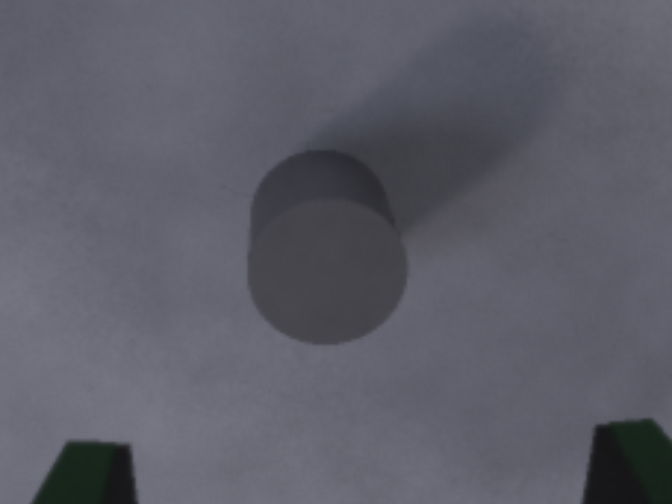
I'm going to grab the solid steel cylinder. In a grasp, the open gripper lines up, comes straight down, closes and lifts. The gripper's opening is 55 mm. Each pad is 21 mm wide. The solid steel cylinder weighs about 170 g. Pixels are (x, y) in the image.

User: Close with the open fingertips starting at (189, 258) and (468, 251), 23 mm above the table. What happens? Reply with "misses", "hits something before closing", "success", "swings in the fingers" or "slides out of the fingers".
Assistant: success
